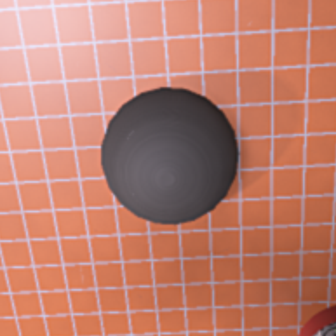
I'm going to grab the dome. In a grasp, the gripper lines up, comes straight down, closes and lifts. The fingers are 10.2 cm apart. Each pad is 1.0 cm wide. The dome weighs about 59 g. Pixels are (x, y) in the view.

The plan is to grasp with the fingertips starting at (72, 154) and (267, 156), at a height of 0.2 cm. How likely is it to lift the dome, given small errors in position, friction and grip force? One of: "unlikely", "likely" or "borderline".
likely
